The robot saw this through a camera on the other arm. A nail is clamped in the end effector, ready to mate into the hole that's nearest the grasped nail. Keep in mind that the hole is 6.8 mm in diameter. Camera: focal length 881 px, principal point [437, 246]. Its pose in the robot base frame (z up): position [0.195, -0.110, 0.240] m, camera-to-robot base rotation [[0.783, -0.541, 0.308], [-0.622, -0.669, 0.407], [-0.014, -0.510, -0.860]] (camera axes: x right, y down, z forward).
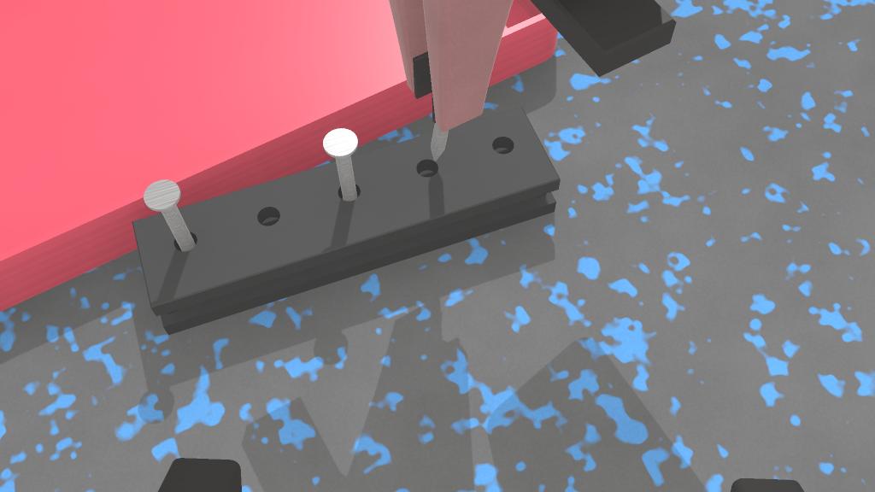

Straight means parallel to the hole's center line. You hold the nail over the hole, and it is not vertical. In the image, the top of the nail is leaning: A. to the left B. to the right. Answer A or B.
B
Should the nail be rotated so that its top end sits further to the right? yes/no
no
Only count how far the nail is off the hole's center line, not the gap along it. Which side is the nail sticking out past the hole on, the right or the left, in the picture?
right
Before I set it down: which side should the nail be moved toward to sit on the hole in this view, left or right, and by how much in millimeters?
Left, 2.5 millimeters
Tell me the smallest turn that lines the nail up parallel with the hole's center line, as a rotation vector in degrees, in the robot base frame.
[-4, -6, 0]
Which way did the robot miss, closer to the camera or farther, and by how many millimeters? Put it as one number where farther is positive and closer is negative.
+1.8 mm
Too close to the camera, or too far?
Too far.
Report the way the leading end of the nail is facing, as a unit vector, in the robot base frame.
[-0.11, 0.08, -0.99]
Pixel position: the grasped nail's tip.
[435, 160]
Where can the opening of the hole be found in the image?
[427, 168]
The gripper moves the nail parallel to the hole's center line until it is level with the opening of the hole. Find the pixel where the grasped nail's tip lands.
[435, 163]
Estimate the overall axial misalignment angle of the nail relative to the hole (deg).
8
